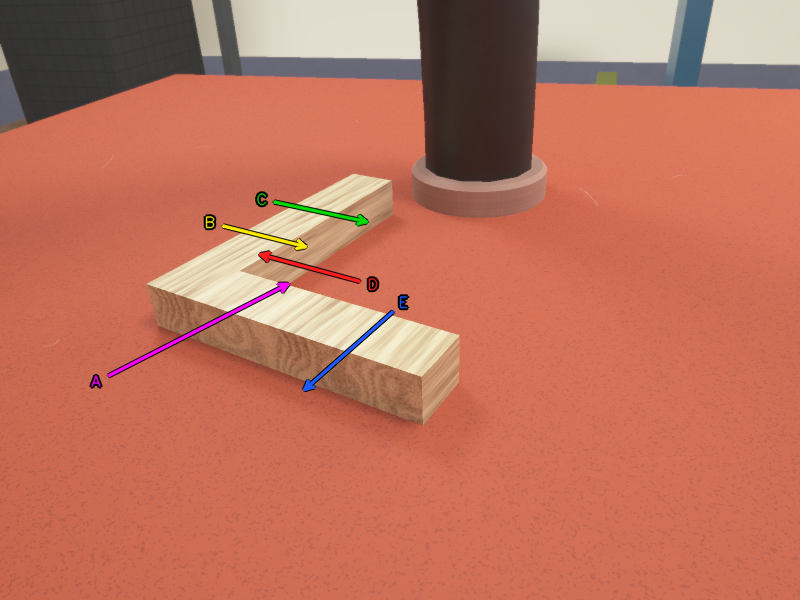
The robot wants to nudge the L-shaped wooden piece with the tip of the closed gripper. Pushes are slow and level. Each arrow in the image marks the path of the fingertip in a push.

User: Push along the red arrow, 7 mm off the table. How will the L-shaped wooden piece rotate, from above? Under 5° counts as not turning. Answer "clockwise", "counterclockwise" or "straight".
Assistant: counterclockwise
